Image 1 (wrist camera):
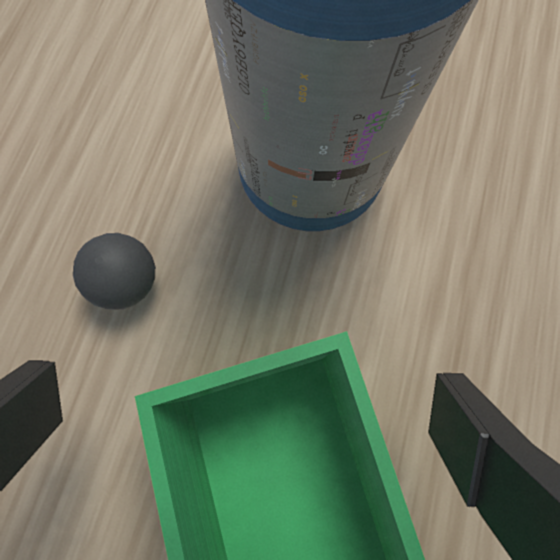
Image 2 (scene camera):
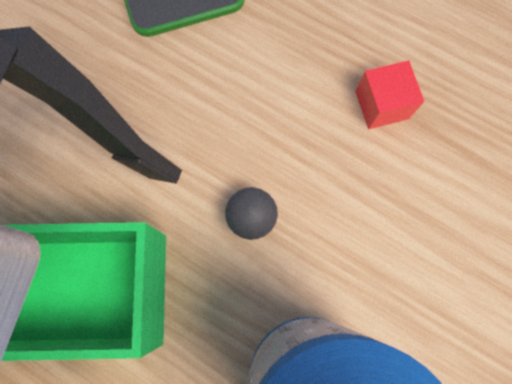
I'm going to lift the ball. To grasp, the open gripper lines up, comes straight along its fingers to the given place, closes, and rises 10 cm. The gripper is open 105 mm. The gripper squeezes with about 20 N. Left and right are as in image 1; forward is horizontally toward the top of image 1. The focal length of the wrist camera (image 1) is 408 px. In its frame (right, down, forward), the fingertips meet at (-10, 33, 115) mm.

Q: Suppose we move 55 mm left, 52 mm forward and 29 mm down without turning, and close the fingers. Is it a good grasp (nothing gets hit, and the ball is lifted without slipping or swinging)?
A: Yes

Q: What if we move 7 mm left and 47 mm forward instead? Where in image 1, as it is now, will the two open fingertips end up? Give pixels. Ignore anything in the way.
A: (58, 236) and (395, 245)

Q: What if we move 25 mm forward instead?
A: (71, 305) and (423, 315)

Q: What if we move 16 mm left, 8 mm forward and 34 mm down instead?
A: (69, 367) and (352, 376)

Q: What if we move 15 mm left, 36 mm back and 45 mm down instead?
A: (70, 489) and (354, 499)

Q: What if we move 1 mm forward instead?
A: (60, 387) and (430, 398)
